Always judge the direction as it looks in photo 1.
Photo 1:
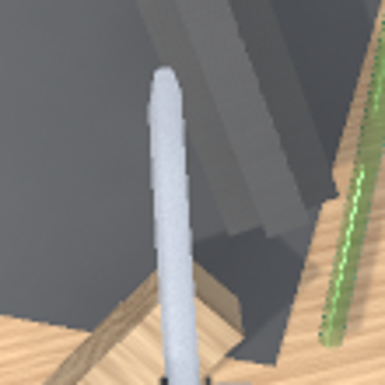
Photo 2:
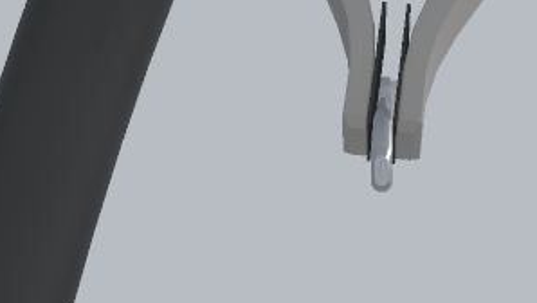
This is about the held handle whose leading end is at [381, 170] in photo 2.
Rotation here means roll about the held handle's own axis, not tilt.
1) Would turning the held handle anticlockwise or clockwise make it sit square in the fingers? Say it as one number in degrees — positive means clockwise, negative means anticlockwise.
-6
